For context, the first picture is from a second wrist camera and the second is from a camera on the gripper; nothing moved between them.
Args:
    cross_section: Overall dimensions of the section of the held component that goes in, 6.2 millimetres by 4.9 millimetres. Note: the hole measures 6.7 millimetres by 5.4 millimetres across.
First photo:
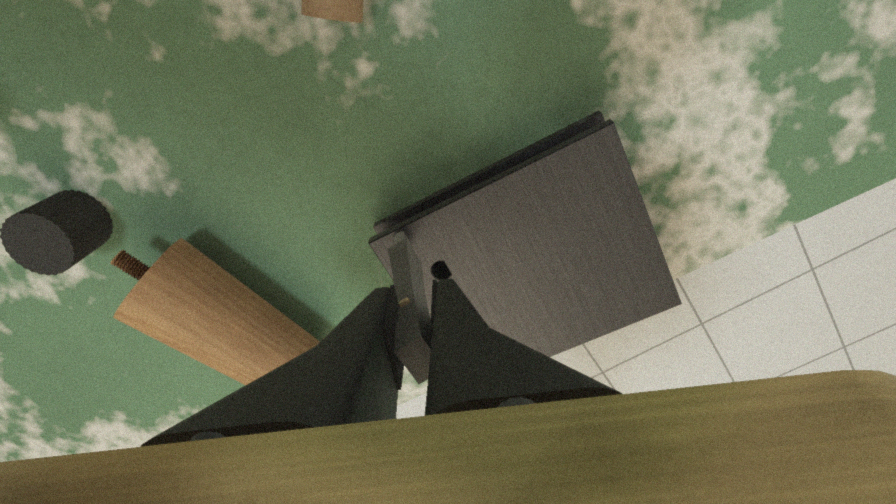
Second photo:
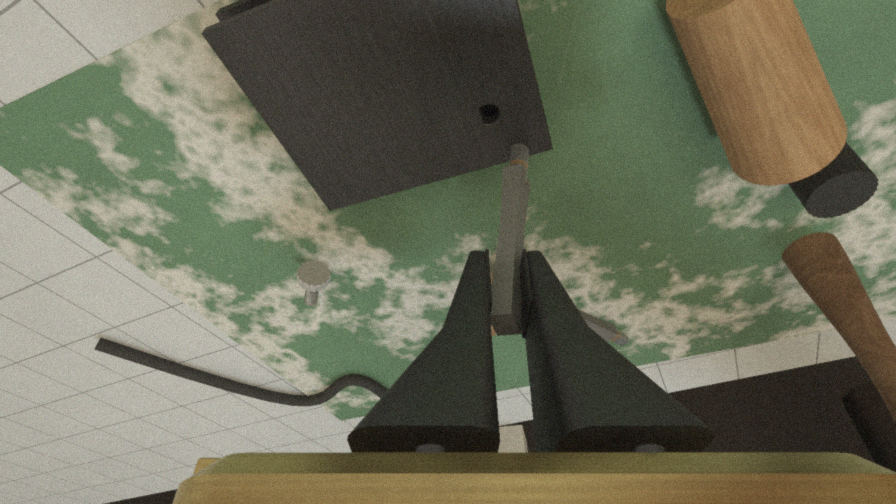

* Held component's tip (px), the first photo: [402, 240]
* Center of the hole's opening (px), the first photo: [441, 270]
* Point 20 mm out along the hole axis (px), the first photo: [441, 304]
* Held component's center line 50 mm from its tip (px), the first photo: [414, 322]
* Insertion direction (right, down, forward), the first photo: [0.00, -0.45, 0.89]
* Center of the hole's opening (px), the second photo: [488, 114]
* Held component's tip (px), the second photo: [518, 150]
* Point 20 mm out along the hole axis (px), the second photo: [492, 155]
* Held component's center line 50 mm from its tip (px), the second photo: [508, 276]
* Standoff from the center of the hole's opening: 0.8 mm
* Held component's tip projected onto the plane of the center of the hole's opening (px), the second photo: [518, 149]
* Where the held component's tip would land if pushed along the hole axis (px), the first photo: [402, 239]
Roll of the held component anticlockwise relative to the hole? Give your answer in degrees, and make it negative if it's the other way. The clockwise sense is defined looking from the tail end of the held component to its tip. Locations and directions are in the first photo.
+2
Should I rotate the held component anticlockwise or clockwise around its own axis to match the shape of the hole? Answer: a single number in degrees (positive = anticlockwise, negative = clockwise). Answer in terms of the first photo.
-2
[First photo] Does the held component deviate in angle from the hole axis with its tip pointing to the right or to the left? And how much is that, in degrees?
Left, 7 degrees
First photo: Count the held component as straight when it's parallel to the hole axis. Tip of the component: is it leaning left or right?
Left.
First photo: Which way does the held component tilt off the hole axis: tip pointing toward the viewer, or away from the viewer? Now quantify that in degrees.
Away, 5 degrees
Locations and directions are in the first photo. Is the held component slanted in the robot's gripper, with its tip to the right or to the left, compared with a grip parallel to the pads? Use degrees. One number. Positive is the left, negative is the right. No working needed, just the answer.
+8
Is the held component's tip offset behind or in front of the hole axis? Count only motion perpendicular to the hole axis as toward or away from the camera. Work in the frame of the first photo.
In front
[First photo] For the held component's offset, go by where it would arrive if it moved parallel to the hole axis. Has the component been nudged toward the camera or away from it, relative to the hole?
Toward it
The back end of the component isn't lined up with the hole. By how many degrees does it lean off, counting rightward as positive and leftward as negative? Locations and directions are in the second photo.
-9°
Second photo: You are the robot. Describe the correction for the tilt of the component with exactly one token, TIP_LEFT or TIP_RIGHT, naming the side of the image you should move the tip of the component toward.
TIP_LEFT
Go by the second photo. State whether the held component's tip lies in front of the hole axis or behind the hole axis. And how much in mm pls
Behind, 14.3 mm
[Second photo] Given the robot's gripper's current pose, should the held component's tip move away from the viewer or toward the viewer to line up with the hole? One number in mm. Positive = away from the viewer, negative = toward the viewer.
-14.3
